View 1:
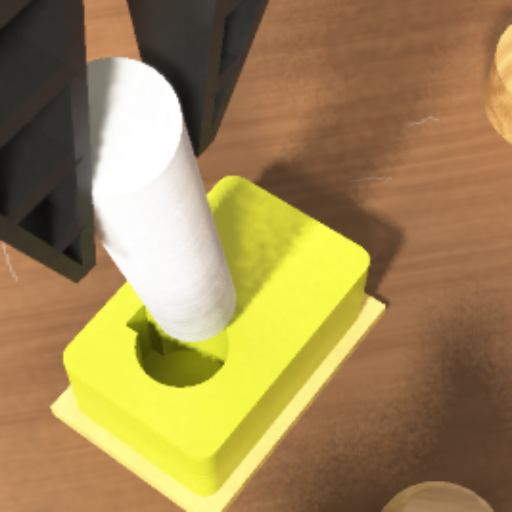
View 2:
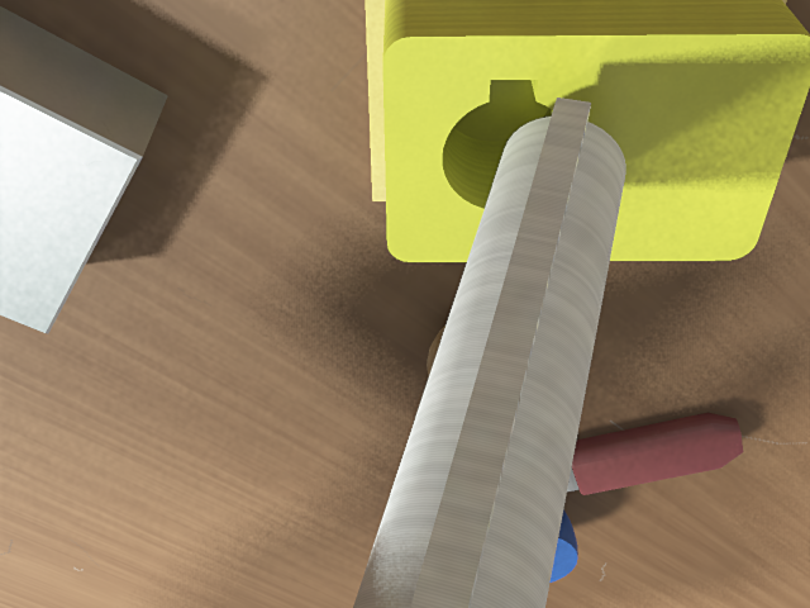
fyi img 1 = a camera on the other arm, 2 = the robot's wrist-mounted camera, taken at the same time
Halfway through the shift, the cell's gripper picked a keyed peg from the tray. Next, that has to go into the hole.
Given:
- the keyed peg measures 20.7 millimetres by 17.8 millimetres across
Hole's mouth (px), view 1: (181, 345)
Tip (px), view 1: (193, 300)
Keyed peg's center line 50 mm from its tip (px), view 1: (160, 232)
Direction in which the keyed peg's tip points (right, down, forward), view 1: [0.13, 0.16, 0.98]
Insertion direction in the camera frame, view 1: [0.07, 0.45, 0.89]
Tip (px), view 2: (563, 167)
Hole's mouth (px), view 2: (507, 157)
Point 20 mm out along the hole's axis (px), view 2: (521, 237)
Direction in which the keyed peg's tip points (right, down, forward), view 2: [0.28, -0.74, 0.62]
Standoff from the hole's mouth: 6.4 mm
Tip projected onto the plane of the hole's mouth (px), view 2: (557, 143)
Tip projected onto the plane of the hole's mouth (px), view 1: (194, 315)

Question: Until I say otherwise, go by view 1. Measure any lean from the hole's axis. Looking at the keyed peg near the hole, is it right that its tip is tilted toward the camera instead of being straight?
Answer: No

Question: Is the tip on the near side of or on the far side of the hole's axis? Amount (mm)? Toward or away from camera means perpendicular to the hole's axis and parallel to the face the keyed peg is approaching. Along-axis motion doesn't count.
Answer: Far side, 6.9 mm

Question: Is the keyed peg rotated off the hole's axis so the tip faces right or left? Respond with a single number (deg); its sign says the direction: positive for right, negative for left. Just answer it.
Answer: 5

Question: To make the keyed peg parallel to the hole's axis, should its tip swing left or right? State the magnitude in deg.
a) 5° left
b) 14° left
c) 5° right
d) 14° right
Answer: a

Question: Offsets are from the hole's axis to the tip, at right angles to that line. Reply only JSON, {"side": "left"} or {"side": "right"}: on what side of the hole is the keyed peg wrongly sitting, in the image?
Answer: {"side": "right"}

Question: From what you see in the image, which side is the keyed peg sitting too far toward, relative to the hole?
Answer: The right

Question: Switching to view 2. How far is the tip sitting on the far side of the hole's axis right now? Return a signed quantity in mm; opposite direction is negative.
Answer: -0.3
